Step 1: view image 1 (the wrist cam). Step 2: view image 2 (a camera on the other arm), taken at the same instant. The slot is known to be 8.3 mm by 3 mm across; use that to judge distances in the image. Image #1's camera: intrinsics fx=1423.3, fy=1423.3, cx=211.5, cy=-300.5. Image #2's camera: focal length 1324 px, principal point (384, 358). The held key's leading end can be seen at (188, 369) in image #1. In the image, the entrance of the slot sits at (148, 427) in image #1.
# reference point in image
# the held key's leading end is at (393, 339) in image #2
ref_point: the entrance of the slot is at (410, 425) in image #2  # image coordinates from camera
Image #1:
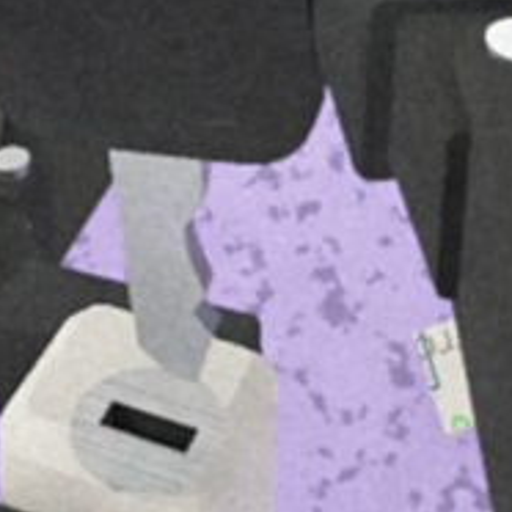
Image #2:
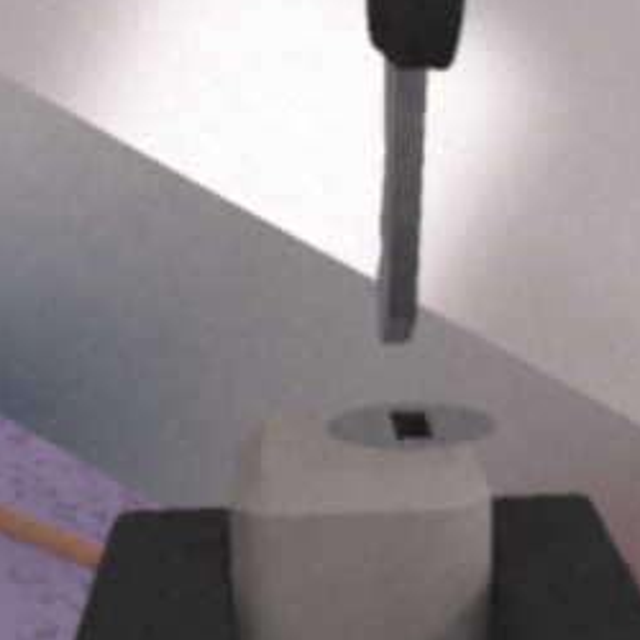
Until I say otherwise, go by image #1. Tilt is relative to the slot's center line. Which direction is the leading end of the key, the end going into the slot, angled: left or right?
right

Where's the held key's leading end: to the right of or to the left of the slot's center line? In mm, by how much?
Right, 3 mm

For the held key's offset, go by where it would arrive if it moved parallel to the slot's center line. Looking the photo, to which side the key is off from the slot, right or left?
Right

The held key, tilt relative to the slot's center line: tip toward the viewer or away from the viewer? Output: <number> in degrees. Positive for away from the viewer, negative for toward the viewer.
0

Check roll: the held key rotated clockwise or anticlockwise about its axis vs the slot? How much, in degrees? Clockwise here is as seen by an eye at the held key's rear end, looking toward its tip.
Anticlockwise, 4°

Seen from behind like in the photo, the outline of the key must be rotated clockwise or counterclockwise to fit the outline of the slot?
clockwise
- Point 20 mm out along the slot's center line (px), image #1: (148, 232)
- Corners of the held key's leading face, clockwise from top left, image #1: (180, 356), (206, 360), (197, 381), (171, 377)
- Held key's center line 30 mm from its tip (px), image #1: (148, 62)
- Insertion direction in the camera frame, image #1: [-0.02, 0.95, 0.30]
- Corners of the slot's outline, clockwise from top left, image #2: (388, 411), (424, 410), (434, 439), (396, 440)
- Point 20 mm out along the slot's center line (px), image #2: (407, 176)
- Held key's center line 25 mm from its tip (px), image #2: (406, 26)
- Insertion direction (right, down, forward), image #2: [0.02, 0.97, 0.23]
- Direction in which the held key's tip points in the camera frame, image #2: [-0.04, 0.94, 0.33]
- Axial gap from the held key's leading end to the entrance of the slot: 6 mm
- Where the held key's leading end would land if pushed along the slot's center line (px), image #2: (394, 414)
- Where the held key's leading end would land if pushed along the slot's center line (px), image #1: (187, 429)

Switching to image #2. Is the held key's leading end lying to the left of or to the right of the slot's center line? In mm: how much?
Left, 1 mm

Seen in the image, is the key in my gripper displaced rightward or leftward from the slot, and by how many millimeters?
Leftward, 1 mm
